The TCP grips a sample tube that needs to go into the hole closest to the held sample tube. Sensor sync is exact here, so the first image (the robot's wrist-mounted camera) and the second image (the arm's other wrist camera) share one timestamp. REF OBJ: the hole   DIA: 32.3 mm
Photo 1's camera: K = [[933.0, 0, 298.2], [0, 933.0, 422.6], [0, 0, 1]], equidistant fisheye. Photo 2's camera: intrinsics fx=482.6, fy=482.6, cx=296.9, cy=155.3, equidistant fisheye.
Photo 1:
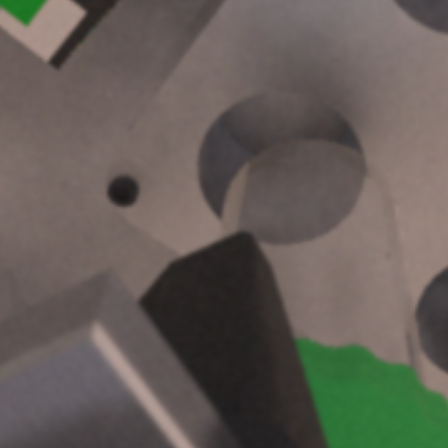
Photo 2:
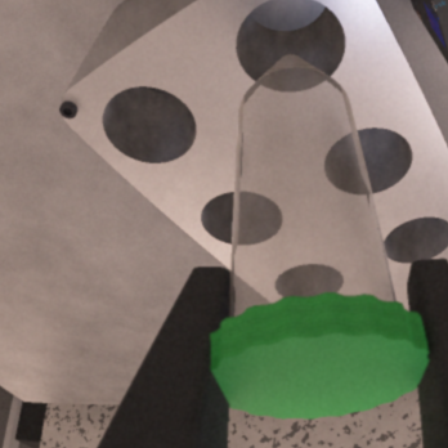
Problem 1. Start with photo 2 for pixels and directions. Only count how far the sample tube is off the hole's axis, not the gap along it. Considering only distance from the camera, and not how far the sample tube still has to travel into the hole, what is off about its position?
It is too far from the camera
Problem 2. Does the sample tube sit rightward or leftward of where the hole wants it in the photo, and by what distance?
Leftward, 0.7 mm
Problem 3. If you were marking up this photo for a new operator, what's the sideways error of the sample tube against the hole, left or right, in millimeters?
Left, 0.7 mm
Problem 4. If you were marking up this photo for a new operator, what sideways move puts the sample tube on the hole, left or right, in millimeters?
Right, 0.7 mm
